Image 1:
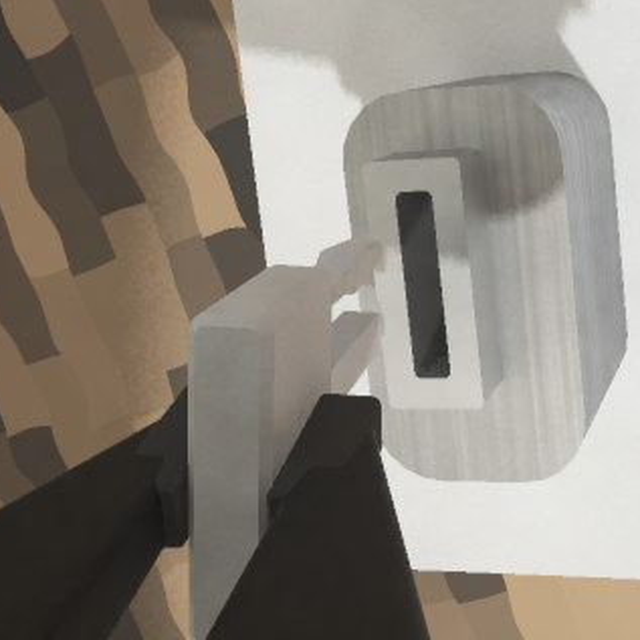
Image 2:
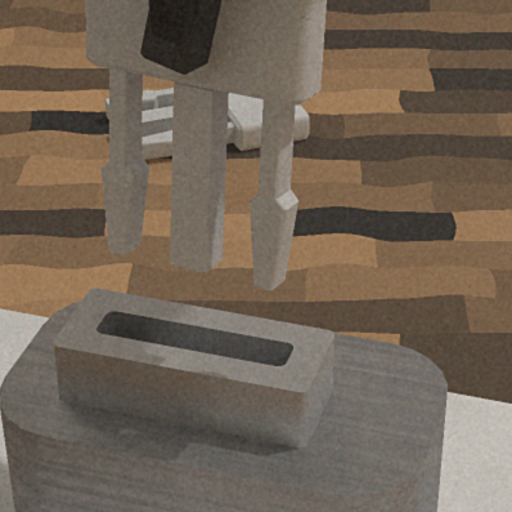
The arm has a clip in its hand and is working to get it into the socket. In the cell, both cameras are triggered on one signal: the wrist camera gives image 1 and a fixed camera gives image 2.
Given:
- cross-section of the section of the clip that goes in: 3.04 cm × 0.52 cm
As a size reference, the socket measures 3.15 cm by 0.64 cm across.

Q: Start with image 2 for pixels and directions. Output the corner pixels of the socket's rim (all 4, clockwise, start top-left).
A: [108, 309], [295, 344], [284, 367], [93, 332]
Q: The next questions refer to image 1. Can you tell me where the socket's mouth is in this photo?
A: [423, 286]
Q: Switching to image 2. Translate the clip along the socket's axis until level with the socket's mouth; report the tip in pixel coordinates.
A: [199, 352]
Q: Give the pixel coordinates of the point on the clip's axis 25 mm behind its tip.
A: [200, 103]
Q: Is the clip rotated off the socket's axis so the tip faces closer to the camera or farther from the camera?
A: Closer
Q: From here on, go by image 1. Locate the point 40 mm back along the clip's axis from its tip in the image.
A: [261, 449]
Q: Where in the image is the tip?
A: [361, 330]
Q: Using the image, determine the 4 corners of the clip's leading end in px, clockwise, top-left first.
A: [346, 238], [382, 240], [377, 420], [342, 418]
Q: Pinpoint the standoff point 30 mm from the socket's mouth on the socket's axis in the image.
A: [337, 348]
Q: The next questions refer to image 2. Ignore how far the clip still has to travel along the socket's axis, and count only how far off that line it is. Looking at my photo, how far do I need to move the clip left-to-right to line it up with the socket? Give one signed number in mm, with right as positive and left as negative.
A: -0.7 mm
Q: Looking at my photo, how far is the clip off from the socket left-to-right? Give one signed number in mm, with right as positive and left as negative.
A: +0.7 mm
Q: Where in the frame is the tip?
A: [196, 264]
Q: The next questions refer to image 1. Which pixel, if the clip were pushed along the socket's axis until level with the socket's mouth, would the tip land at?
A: [405, 298]
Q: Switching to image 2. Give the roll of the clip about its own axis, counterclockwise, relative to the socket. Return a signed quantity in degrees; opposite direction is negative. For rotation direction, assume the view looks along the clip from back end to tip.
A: -7.9
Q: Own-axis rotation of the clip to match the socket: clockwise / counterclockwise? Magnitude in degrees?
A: Counterclockwise, 7.9 degrees
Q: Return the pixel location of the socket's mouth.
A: [194, 338]
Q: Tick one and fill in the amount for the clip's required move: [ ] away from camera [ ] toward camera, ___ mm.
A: Away from camera, 3.8 mm
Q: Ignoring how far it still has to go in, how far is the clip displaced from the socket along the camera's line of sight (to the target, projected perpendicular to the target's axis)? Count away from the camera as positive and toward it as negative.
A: -3.8 mm
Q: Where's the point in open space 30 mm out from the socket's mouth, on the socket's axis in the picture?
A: [187, 172]
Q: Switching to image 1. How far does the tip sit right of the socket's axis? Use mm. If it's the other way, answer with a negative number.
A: -3.1
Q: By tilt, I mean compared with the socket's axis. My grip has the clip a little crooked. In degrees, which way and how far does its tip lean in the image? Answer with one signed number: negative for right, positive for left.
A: 10.5°
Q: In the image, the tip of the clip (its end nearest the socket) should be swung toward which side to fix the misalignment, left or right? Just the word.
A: right
